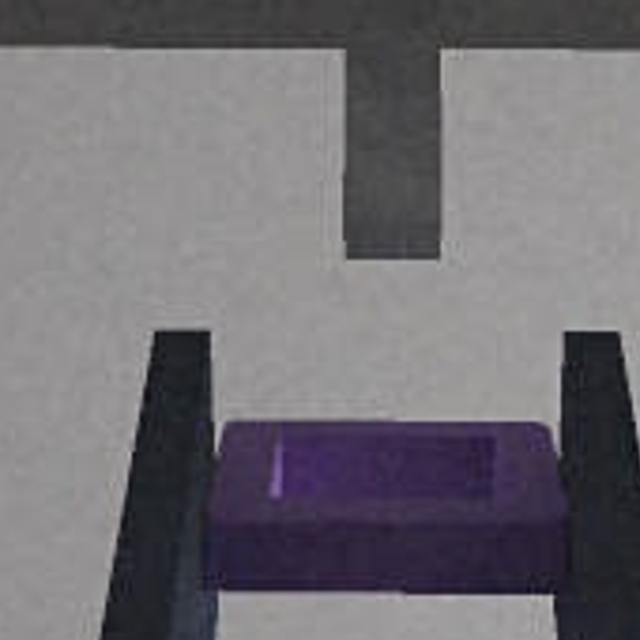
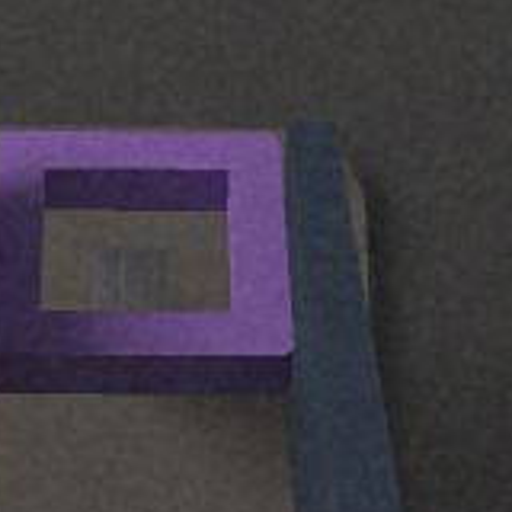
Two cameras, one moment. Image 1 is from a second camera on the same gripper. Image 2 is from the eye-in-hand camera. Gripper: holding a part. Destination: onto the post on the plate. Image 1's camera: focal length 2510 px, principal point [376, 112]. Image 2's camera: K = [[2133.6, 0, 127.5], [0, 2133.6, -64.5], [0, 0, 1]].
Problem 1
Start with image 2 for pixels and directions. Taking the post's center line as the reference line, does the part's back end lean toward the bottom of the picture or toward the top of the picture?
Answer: up

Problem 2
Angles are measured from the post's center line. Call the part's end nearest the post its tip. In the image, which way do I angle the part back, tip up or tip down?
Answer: Tip up

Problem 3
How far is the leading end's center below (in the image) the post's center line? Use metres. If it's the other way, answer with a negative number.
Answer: 0.0015

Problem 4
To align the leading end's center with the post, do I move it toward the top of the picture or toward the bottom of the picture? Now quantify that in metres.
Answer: up, 0.0015 m

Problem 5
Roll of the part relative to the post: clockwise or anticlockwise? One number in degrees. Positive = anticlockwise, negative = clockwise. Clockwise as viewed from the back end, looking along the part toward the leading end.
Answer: 0.2
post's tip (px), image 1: [392, 240]
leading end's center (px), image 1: [387, 465]
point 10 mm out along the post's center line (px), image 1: [392, 370]
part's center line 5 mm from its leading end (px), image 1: [386, 535]
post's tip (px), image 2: [132, 287]
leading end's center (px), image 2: [136, 279]
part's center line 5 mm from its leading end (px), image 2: [136, 237]
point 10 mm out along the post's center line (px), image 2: [132, 272]
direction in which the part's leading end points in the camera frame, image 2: [-0.01, 0.77, 0.63]
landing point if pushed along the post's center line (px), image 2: [136, 304]
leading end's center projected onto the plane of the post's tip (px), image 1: [387, 232]
